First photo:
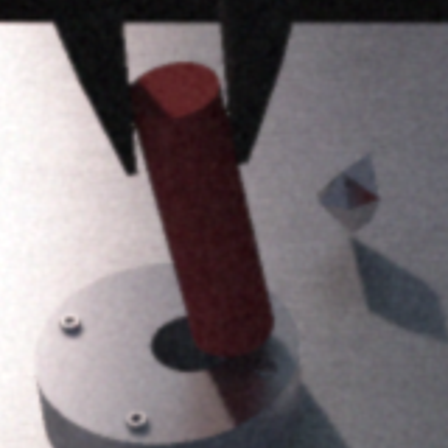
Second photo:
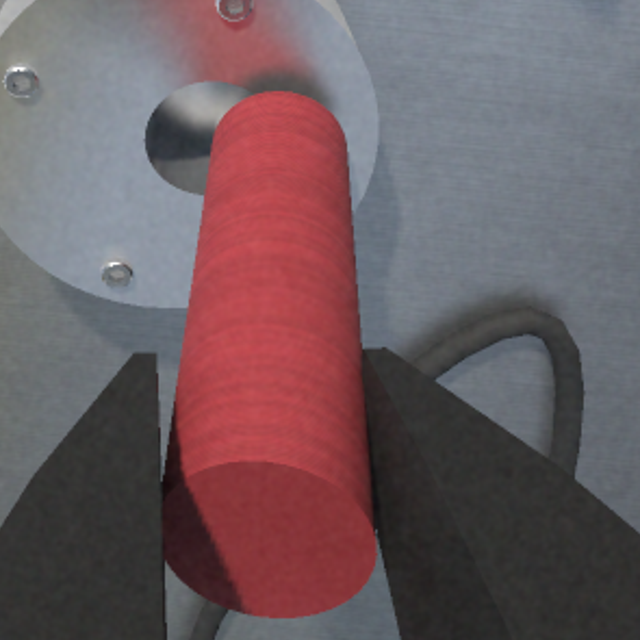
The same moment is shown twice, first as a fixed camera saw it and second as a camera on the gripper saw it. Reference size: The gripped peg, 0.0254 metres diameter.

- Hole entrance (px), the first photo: [192, 343]
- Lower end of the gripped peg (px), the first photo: [233, 327]
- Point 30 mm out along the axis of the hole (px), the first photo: [186, 269]
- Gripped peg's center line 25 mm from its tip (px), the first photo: [218, 267]
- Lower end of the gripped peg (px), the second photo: [279, 150]
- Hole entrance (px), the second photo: [210, 139]
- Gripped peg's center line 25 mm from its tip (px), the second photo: [276, 225]
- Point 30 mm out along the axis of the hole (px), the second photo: [221, 228]
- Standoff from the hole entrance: 4.7 mm
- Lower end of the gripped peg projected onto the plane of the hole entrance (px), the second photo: [276, 138]
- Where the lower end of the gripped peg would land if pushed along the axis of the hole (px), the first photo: [234, 338]
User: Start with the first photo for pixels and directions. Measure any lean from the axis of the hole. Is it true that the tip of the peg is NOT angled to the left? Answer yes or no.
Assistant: yes
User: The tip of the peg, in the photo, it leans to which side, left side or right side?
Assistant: right
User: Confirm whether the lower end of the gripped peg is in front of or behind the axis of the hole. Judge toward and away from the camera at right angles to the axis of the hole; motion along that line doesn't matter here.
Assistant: Behind
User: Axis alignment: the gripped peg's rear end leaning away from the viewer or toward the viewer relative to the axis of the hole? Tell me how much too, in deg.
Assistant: Toward, 0.4°
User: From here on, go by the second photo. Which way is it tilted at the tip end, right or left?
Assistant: right
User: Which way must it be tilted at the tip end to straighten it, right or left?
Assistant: left
